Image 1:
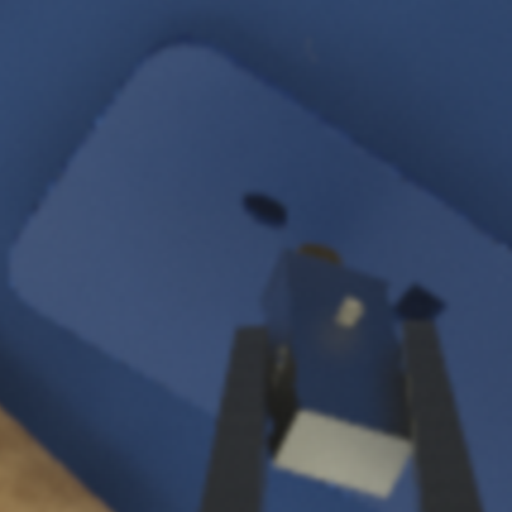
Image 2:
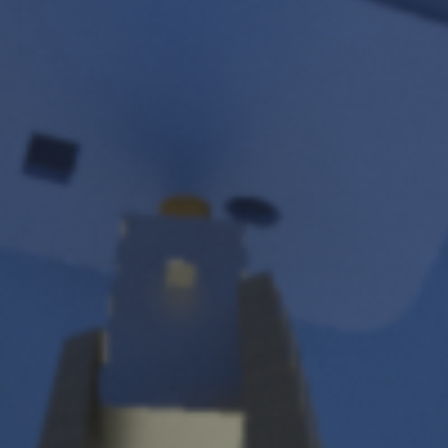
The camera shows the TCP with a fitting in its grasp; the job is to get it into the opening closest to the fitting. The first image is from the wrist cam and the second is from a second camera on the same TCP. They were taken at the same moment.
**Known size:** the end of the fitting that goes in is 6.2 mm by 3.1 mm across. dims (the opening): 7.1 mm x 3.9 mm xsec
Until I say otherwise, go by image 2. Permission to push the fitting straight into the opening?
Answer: No. Tilt the fitting's back end 2.3 degrees right, pivoting on its tip. Twist it 14.2 degrees clockwise, as seen from its back end. Move the fitting 8.2 mm right and 3.1 mm to the far side. Then push it straight in.

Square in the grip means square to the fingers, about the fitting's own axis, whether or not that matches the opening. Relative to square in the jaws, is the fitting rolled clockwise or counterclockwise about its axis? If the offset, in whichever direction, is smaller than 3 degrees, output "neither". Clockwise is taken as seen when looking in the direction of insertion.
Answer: clockwise

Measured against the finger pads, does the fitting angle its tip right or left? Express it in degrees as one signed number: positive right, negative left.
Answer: +3.1
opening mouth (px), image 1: [266, 211]
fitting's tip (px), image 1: [319, 254]
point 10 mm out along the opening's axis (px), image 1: [266, 245]
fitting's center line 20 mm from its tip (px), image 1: [329, 335]
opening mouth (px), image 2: [252, 212]
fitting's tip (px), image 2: [185, 205]
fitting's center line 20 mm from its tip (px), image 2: [179, 299]
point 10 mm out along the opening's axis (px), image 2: [256, 258]
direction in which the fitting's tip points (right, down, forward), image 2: [-0.02, -0.55, 0.83]
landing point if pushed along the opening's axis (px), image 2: [185, 194]
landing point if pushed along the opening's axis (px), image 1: [318, 245]
